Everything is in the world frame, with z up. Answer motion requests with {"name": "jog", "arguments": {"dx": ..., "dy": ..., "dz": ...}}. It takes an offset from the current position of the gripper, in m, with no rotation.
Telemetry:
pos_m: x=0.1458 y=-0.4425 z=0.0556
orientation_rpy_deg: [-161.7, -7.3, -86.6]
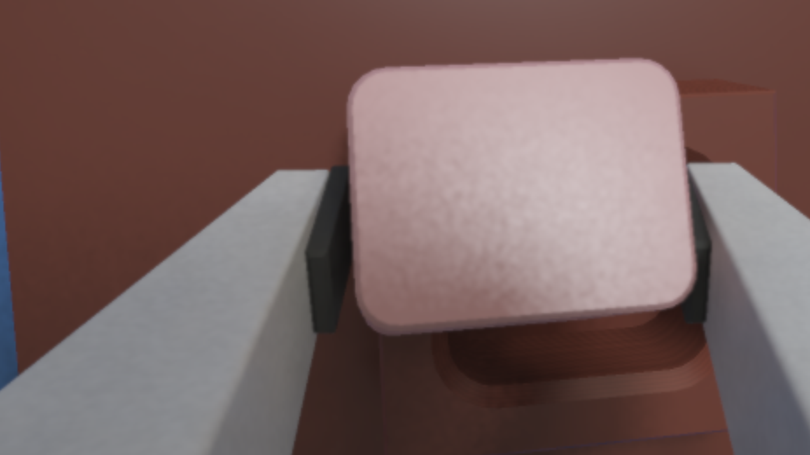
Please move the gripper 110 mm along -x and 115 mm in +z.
{"name": "jog", "arguments": {"dx": -0.1100, "dy": 0.0000, "dz": 0.1150}}
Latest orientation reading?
[-161.7, -7.3, -86.6]
